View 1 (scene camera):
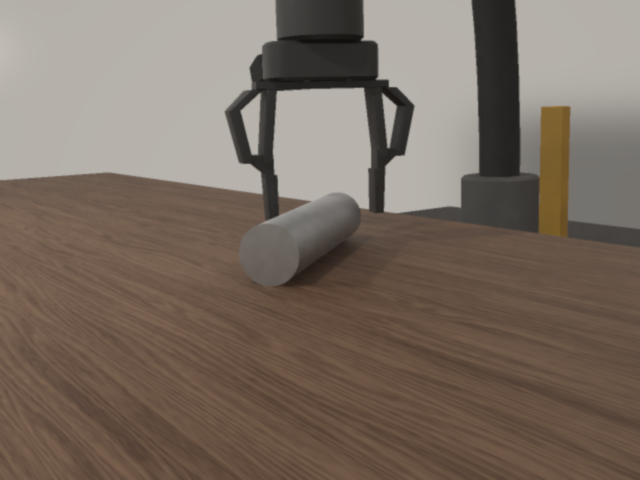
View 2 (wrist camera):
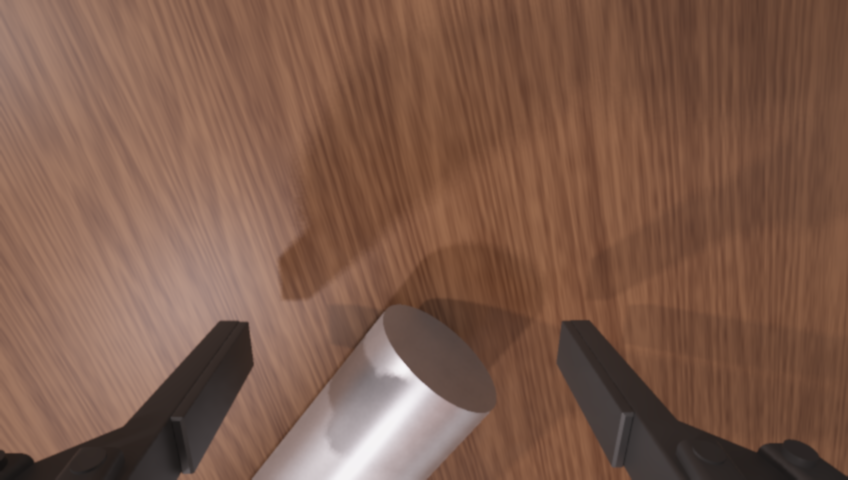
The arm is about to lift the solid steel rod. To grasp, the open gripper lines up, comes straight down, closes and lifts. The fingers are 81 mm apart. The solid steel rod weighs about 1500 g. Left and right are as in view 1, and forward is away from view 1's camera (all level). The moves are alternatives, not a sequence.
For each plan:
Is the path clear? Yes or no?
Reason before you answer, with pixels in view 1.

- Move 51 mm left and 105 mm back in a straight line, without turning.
Path of the gripper's tip: (325, 216) to (249, 240)
Height above the table: 19 mm to 19 mm
After 22 mm, a finger hits the solid steel rod at (361, 215).
Answer: No

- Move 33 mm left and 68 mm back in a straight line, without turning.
Path of the gripper's tip: (325, 216) to (279, 230)
Height above the table: 19 mm to 19 mm
After 24 mm, a finger hits the solid steel rod at (360, 215).
Answer: No

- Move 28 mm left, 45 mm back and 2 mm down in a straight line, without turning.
Path of the gripper's tip: (325, 216) to (288, 228)
Height above the table: 19 mm to 17 mm
After 21 mm, a finger hits the solid steel rod at (361, 216).
Answer: No
